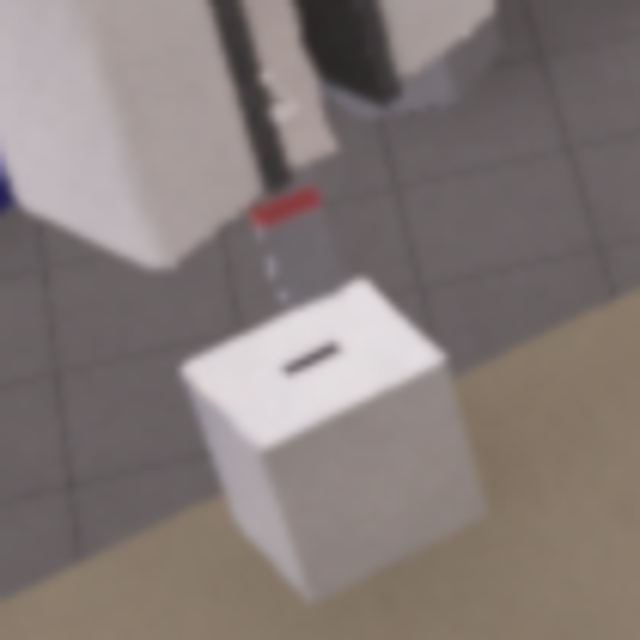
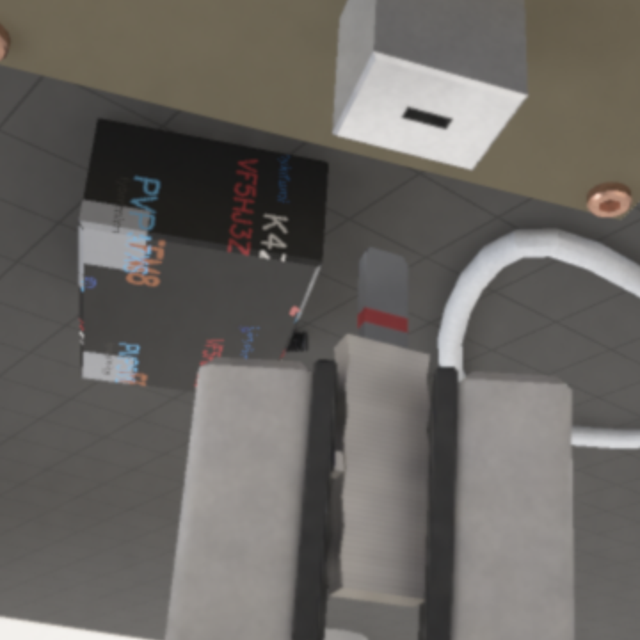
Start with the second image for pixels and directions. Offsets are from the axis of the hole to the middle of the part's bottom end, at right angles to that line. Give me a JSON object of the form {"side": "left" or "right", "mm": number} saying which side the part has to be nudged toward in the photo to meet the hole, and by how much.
{"side": "right", "mm": 4.0}

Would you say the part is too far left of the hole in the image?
Yes

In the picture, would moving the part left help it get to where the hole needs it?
No

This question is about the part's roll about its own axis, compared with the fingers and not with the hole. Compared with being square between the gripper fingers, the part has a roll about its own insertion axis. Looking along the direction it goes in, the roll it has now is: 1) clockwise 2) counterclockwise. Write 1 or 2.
1

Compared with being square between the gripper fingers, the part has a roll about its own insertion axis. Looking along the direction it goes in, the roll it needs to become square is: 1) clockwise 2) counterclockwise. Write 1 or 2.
2

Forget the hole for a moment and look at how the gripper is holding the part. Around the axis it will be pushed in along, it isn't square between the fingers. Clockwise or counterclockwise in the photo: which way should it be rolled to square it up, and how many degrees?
counterclockwise, 25.2 degrees

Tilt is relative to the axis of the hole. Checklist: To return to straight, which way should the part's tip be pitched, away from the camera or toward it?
The tip should be pitched 2.7° toward the camera.

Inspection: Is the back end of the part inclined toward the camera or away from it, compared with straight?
The back end is inclined 2.7° toward the camera.

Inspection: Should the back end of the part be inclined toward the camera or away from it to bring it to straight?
The back end should be inclined 2.7° away from the camera.

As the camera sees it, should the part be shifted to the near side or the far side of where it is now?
the near side

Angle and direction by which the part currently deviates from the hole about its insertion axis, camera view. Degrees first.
6.8° clockwise

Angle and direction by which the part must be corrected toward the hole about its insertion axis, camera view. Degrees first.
6.8° counterclockwise

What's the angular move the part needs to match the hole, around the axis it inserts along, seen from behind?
6.8 degrees counterclockwise
